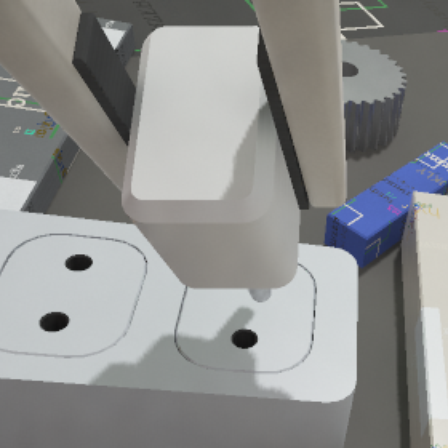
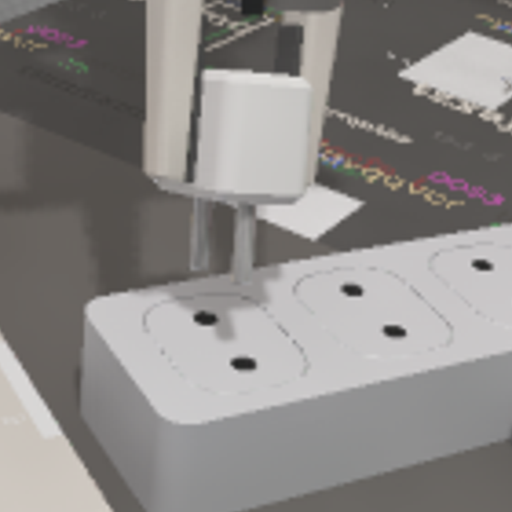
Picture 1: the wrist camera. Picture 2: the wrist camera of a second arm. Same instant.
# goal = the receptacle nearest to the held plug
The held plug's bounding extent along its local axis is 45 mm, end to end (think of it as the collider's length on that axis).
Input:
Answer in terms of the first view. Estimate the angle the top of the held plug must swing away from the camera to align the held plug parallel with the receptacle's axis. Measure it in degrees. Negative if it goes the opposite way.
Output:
21
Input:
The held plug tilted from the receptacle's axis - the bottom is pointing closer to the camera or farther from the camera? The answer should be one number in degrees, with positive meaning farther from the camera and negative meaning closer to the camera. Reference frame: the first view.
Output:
21
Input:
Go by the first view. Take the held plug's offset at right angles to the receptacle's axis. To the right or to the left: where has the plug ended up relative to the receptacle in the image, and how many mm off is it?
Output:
To the right, 3.4 mm
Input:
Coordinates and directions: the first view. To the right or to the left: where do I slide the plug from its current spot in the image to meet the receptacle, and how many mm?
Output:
To the left, 3.4 mm
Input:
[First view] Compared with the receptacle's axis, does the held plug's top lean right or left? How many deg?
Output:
left, 12 degrees
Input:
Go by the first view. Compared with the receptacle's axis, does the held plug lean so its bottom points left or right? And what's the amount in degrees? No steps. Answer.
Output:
right, 12 degrees
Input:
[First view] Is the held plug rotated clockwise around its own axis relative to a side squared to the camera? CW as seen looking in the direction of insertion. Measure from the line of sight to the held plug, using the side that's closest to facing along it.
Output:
yes
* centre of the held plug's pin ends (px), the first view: (264, 253)
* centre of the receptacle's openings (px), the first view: (249, 308)
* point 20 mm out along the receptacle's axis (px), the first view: (247, 242)
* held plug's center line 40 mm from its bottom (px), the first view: (209, 130)
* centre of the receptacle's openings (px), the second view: (224, 340)
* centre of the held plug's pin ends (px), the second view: (219, 276)
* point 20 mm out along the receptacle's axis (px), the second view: (234, 265)
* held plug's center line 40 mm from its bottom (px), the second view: (234, 93)
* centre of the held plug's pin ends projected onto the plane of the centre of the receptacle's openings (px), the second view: (210, 343)
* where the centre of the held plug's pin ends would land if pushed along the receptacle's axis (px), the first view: (264, 310)
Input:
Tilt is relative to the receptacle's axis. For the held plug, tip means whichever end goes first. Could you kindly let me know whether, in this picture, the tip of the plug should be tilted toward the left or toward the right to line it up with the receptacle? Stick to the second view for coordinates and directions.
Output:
The tip should be tilted toward the left.
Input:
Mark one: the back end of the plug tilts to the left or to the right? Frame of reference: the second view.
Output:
left
